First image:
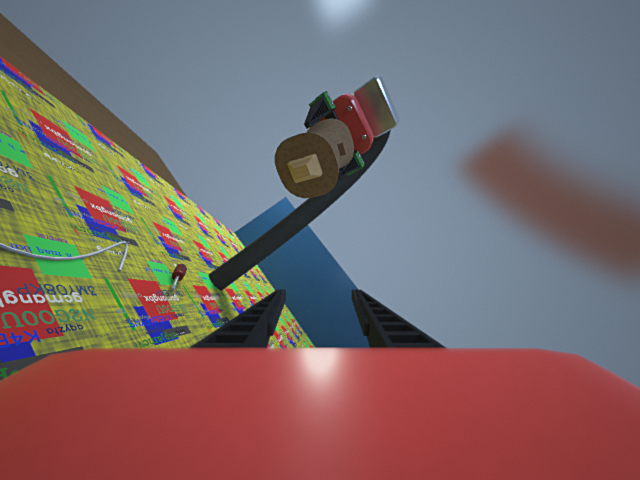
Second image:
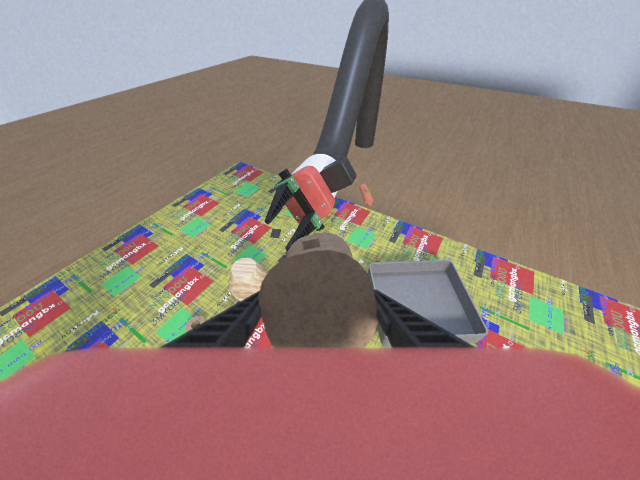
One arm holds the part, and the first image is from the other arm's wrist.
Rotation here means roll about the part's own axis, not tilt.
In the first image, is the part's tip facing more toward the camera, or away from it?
Toward
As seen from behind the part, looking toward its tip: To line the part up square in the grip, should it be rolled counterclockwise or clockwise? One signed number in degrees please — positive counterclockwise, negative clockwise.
-13
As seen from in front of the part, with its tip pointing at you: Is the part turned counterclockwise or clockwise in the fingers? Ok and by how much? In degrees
Clockwise, 13 degrees
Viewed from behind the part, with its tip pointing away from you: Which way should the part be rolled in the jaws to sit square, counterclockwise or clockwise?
Clockwise
